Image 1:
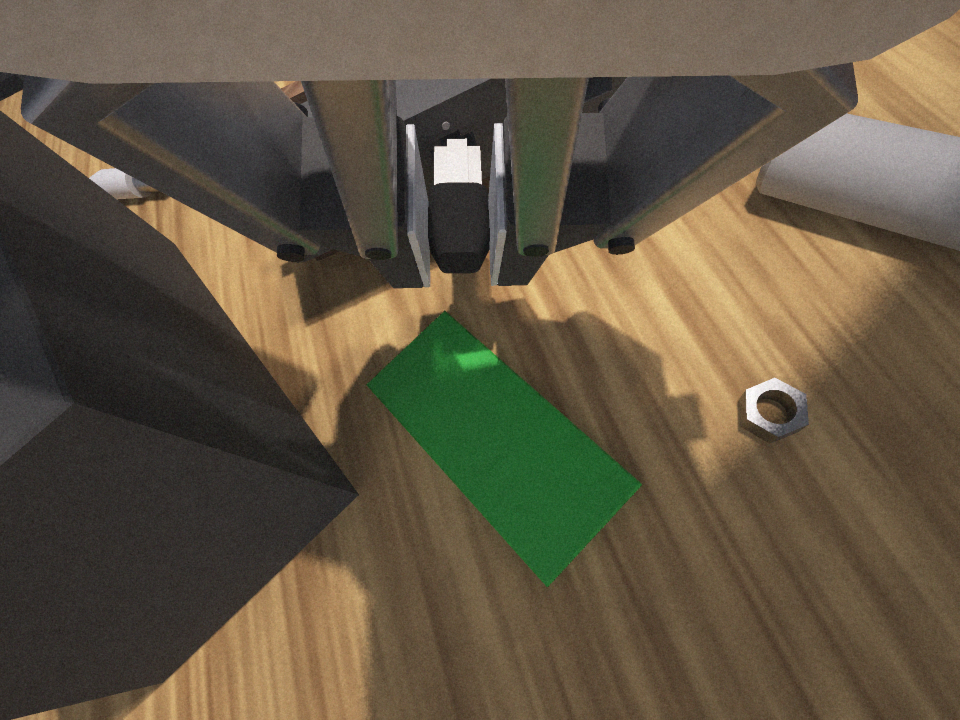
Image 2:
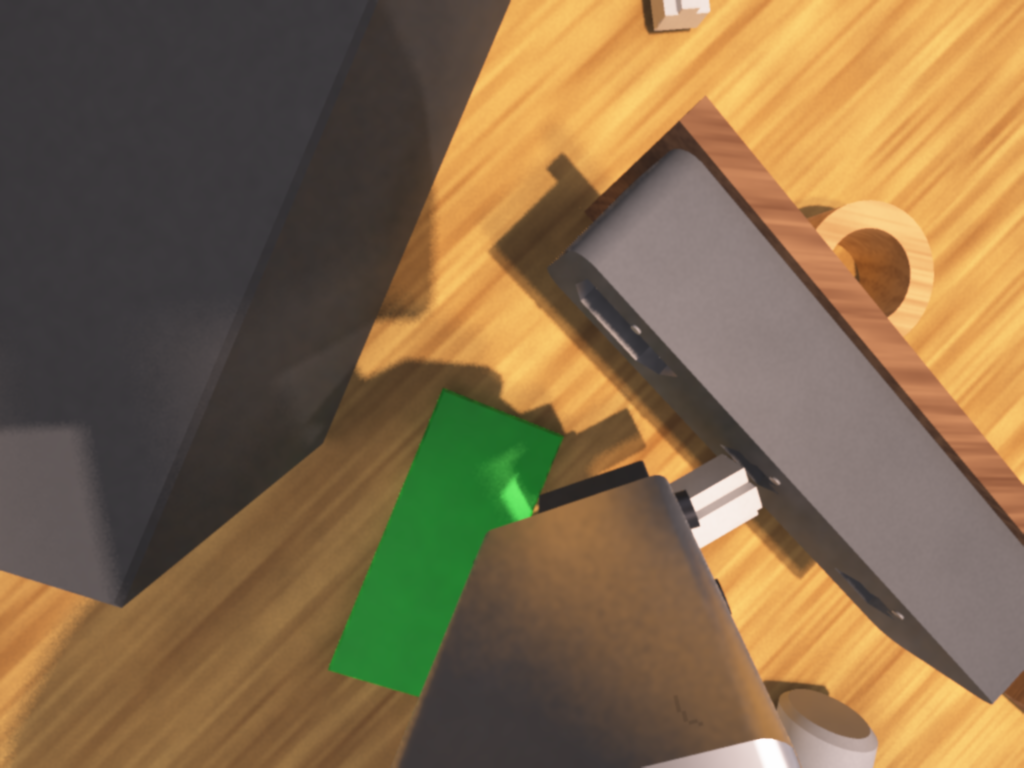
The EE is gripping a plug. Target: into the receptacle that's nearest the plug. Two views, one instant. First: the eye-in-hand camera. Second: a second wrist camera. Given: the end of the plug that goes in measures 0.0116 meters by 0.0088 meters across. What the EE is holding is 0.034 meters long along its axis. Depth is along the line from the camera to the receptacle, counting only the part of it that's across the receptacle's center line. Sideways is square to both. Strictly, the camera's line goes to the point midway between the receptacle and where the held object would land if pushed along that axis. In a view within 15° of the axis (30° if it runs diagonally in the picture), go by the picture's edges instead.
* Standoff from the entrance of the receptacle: 3.6 mm
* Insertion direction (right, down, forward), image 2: [0.71, -0.71, 0.05]
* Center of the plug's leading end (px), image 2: (740,483)
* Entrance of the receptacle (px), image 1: (455,152)
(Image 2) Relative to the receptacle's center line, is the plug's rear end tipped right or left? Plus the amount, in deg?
Left, 14 degrees
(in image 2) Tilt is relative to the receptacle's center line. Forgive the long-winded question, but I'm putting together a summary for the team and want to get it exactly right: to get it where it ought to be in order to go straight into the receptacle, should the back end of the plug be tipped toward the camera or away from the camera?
Away
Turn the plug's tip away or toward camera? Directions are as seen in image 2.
toward
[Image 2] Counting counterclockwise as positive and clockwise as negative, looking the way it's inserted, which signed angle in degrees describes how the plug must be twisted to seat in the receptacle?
14°
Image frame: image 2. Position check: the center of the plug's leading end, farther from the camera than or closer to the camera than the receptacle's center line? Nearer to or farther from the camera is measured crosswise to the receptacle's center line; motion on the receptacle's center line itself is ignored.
Closer
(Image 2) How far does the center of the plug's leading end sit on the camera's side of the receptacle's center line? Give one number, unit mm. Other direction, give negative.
1.4
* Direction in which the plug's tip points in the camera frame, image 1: [-0.03, -0.90, 0.43]
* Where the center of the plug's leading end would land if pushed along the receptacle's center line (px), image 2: (753,470)
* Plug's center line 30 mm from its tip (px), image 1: (459,248)
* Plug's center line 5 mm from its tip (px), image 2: (719,495)
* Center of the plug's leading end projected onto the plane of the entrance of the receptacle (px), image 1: (453,147)
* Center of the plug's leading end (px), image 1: (457,156)
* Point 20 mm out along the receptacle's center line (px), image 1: (480,202)
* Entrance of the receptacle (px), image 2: (748,468)
